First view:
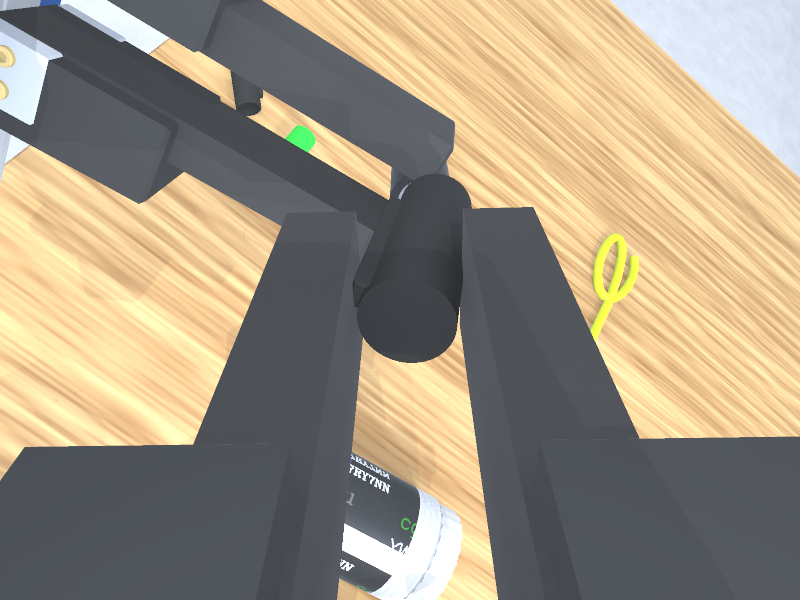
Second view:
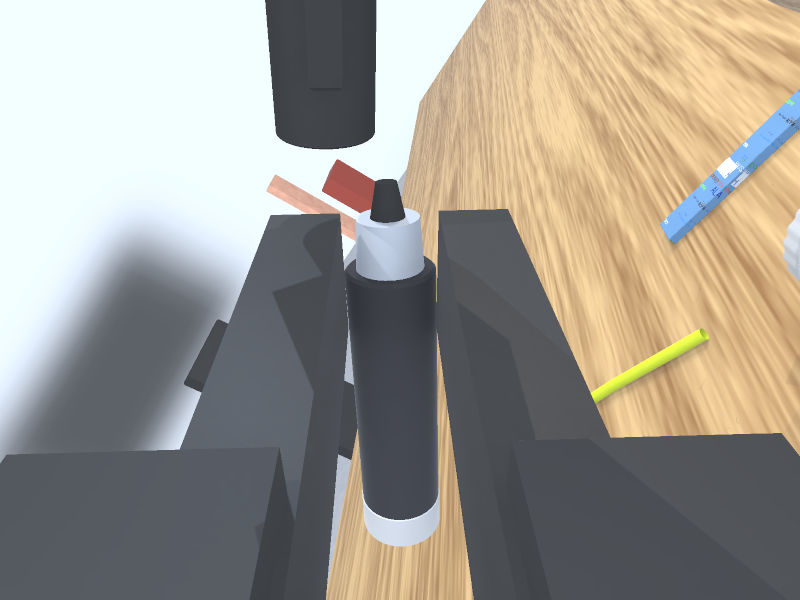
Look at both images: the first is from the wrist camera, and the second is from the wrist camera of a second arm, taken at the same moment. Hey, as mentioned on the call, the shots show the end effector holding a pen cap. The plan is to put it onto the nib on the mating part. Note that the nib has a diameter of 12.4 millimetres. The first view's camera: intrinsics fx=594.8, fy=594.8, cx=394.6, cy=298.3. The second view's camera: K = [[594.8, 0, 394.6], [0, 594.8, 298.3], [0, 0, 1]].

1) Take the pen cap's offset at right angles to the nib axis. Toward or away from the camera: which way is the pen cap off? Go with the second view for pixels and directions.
Toward the camera

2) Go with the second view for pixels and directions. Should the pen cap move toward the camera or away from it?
away

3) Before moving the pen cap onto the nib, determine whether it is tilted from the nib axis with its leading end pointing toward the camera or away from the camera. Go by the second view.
away

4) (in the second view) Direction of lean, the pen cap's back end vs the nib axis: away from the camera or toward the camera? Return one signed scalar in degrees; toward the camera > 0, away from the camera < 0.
+8

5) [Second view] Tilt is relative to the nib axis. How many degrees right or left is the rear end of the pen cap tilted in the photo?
4° right.
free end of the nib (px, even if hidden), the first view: (423,228)
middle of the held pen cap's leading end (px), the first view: (435,207)
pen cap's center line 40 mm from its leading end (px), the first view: (411,304)
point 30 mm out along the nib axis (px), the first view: (427,294)
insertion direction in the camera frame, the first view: [0.01, -0.53, 0.85]
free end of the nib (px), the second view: (386,181)
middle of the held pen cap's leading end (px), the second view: (325,133)
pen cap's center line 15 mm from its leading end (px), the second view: (322,30)
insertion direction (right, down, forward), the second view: [0.04, 0.89, 0.45]
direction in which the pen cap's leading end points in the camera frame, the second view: [-0.03, 0.83, 0.55]
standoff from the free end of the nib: 9.0 mm
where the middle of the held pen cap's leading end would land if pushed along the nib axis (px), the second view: (330,188)
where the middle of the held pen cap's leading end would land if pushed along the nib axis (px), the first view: (434,192)

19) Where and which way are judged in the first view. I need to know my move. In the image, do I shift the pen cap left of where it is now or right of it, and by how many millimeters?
Left of it, 3.3 mm

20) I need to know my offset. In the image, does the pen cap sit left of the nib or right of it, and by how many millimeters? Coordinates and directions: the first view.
Right of it, 3.3 mm
